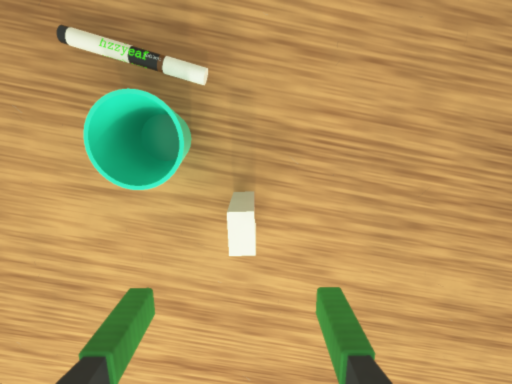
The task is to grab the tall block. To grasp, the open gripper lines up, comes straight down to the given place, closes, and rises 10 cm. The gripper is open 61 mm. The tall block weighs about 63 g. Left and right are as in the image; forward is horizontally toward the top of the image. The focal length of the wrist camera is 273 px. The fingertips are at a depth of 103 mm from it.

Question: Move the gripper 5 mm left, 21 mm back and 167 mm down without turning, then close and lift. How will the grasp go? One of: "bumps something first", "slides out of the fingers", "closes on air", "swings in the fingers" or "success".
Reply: success
